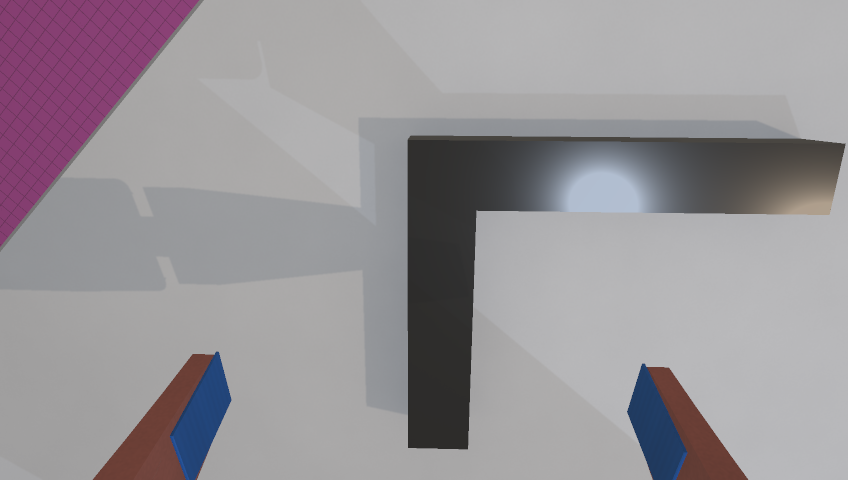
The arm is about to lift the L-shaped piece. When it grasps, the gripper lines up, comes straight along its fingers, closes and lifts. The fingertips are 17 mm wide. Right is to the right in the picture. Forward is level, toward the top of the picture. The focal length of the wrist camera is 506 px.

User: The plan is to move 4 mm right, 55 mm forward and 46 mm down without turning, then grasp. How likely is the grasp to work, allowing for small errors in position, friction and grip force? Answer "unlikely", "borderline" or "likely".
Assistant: unlikely

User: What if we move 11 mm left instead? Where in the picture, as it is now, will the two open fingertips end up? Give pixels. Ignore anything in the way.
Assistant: [185, 375] and [592, 387]

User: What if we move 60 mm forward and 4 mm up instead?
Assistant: [188, 141] and [672, 151]

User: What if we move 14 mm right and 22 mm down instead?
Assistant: [302, 337] and [653, 347]

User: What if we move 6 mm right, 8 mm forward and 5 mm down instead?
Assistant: [251, 342] and [653, 353]
